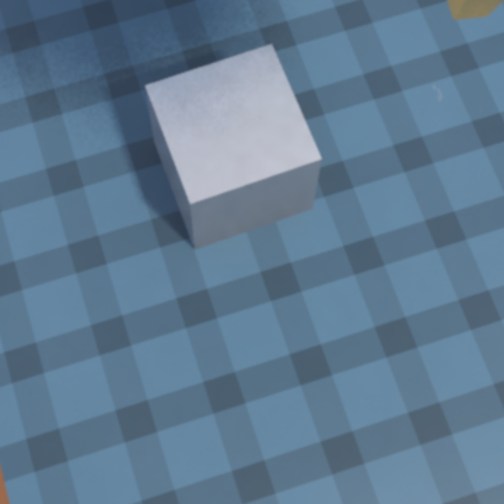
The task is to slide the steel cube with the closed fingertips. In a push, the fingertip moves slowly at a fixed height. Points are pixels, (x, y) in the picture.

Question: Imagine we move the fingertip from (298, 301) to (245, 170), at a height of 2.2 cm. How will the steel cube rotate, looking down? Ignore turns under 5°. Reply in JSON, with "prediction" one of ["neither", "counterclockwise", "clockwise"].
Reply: {"prediction": "neither"}
